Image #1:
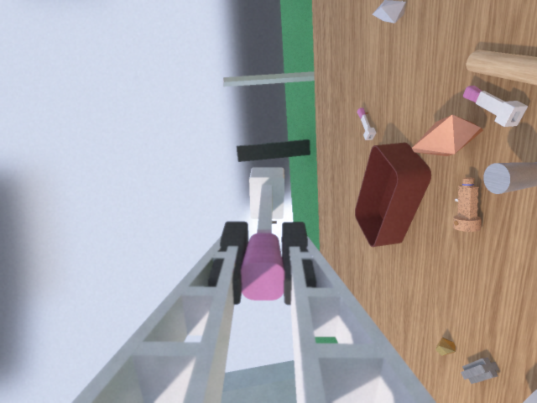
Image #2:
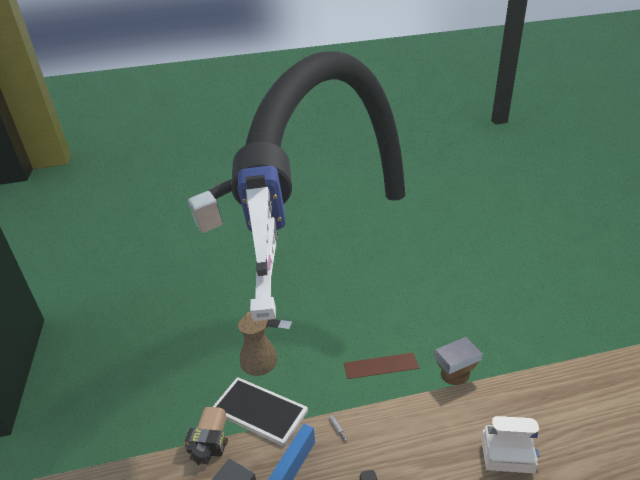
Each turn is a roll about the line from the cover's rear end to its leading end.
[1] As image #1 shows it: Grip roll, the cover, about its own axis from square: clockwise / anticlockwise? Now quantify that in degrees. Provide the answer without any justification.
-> 0.0°

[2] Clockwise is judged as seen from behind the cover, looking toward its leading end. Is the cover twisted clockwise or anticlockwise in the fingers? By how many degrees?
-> 0.0°
